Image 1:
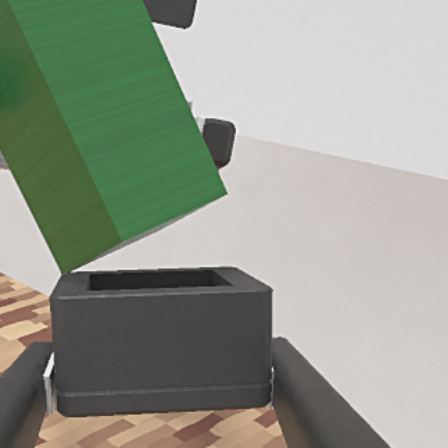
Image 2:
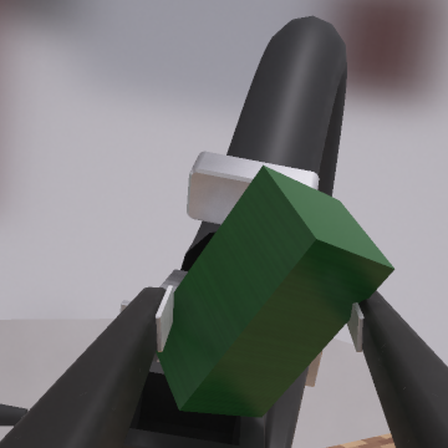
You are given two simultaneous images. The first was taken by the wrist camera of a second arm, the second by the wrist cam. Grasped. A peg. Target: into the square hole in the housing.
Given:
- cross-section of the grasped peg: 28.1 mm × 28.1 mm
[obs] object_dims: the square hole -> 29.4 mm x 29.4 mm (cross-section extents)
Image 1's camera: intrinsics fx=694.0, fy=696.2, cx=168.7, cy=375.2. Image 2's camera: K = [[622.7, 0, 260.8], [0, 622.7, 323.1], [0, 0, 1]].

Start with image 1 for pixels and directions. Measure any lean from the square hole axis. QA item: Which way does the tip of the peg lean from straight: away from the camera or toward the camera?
The tip leans 5° toward the camera.
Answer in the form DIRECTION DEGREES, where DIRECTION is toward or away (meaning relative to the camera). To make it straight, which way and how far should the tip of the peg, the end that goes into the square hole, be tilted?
away 5
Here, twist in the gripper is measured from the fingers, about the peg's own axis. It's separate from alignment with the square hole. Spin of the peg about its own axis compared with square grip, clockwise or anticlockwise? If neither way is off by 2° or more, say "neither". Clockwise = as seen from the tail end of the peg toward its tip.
anticlockwise
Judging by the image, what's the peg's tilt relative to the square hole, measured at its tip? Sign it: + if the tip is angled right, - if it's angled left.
24°
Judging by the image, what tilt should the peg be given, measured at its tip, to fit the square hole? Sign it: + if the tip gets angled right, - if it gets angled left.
-24°
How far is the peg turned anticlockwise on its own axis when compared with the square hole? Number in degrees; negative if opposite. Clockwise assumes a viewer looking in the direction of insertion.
32
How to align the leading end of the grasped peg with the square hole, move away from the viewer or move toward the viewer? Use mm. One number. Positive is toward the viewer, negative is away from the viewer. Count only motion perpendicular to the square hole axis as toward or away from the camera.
-2.3
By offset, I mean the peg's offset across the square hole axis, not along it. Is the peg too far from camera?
No
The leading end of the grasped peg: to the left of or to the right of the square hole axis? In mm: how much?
2.5 mm left
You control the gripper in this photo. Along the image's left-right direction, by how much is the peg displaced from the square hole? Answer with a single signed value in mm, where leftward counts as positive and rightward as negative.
+2.5 mm
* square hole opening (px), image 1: [155, 279]
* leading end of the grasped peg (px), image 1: [142, 236]
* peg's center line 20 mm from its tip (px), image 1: [100, 146]
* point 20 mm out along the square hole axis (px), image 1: [152, 184]
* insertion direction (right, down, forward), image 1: [0.02, 0.97, 0.26]
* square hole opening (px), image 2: [189, 405]
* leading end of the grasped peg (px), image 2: [204, 374]
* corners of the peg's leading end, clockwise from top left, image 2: [147, 330], [225, 345], [261, 417], [179, 410]
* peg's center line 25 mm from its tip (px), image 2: [255, 310]
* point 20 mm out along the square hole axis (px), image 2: [200, 342]
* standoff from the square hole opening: 9.5 mm
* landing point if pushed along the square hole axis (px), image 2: [199, 403]
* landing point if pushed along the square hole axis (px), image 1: [144, 281]
